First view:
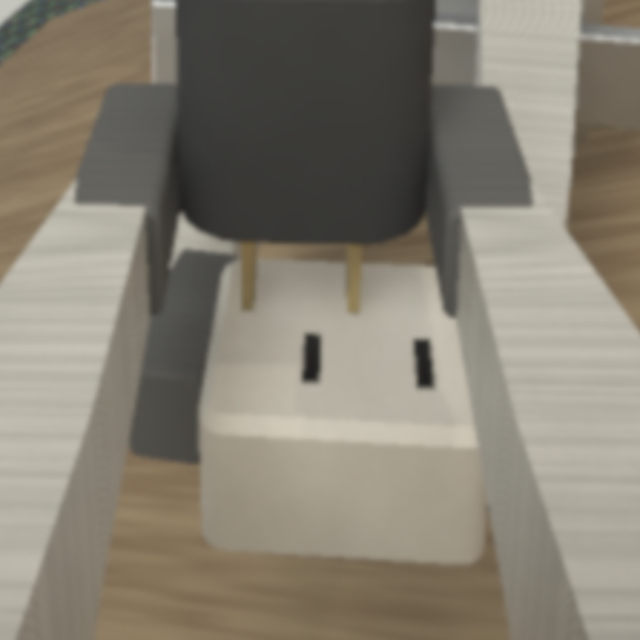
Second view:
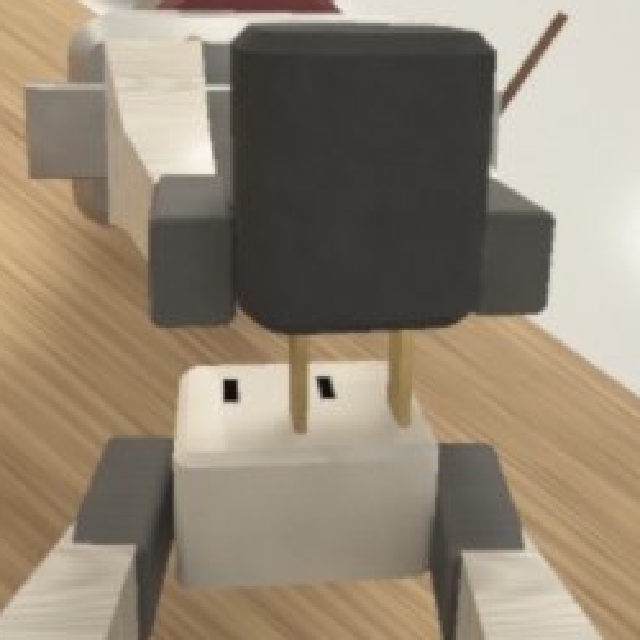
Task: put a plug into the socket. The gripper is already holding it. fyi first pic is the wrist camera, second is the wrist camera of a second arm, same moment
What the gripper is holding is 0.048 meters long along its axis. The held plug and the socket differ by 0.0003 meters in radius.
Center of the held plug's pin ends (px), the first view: (300, 295)
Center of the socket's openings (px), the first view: (367, 360)
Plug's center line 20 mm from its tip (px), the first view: (302, 153)
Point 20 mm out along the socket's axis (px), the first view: (372, 209)
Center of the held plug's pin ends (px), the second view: (348, 418)
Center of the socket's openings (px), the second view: (278, 389)
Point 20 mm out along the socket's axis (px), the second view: (280, 245)
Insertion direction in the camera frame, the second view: [-0.02, 0.97, 0.23]
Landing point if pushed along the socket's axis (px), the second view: (348, 420)
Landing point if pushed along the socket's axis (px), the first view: (300, 296)
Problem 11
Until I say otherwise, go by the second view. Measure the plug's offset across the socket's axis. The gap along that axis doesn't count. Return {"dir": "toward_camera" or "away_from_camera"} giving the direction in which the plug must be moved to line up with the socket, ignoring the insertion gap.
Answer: {"dir": "away_from_camera"}
